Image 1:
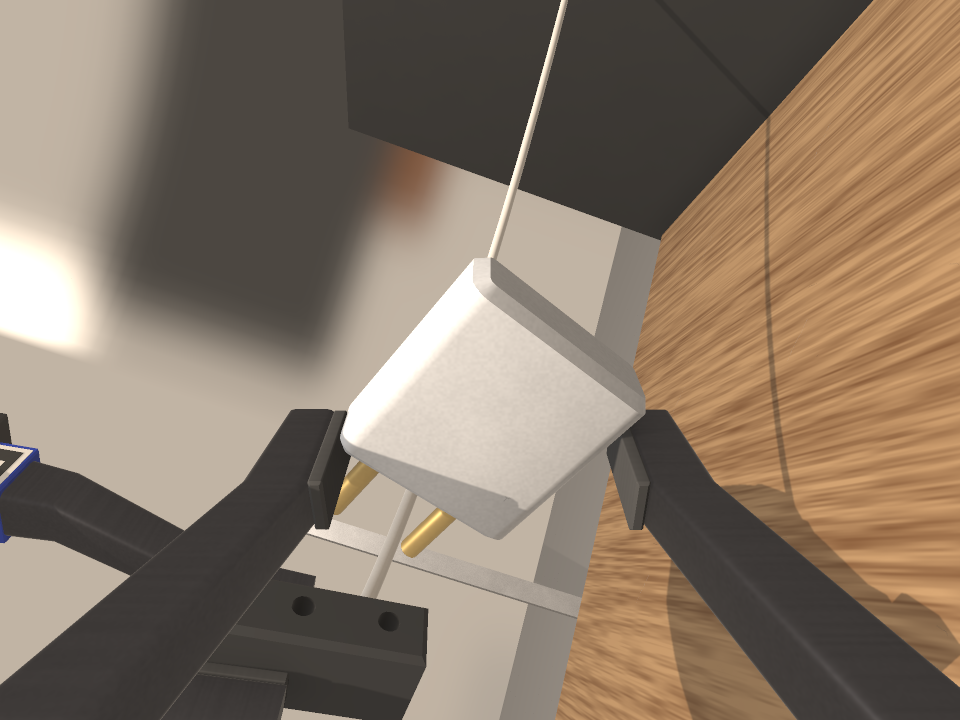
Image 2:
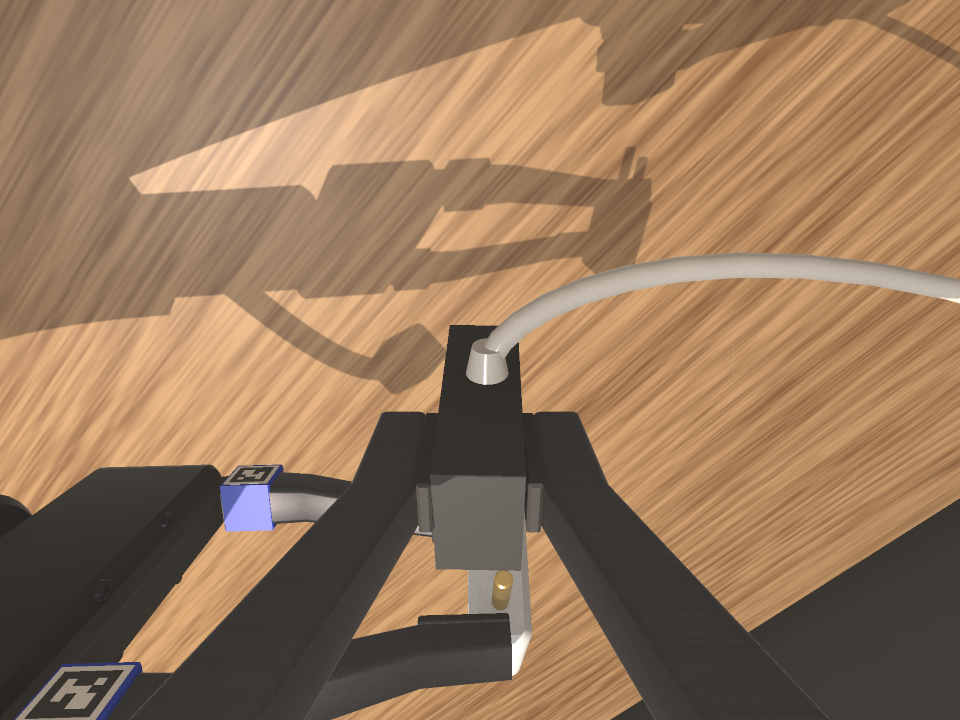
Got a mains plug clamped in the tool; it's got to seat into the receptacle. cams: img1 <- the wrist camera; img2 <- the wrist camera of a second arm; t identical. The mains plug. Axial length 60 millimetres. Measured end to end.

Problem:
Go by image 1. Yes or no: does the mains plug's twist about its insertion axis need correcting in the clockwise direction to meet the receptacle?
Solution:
No

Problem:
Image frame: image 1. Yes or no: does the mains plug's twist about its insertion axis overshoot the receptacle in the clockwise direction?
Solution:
Yes

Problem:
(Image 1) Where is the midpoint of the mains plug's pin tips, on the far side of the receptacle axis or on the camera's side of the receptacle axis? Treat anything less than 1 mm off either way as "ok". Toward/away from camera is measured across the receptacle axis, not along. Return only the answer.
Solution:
Far side

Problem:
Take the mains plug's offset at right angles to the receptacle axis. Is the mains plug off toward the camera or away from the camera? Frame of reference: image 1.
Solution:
away from the camera

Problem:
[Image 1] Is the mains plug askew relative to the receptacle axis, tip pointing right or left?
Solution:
Left

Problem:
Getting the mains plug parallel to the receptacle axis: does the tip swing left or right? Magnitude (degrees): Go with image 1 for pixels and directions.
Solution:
Right, 20°
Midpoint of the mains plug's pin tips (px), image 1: [370, 529]
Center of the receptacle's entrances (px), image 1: [346, 613]
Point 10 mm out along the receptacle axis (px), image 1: [357, 583]
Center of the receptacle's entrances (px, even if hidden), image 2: [486, 464]
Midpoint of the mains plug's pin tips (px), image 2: [502, 537]
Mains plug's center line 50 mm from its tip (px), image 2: [494, 600]
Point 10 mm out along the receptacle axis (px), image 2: [486, 497]
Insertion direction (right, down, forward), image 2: [0.00, -0.84, -0.54]
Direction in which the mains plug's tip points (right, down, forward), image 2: [0.02, -0.60, -0.80]
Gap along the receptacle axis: 22.4 mm
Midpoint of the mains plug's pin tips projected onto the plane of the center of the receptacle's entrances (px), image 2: [504, 465]
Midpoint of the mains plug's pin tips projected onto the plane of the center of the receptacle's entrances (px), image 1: [347, 599]

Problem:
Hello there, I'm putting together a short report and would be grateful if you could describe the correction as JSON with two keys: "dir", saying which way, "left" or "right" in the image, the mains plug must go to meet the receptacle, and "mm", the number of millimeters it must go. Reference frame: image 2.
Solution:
{"dir": "left", "mm": 3.7}

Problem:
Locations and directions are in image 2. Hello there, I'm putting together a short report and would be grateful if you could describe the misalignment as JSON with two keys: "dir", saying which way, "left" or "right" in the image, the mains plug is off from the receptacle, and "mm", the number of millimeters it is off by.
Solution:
{"dir": "right", "mm": 3.7}

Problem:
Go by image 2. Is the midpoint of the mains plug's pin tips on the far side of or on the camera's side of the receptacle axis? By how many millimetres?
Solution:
Camera's side, 0.4 mm
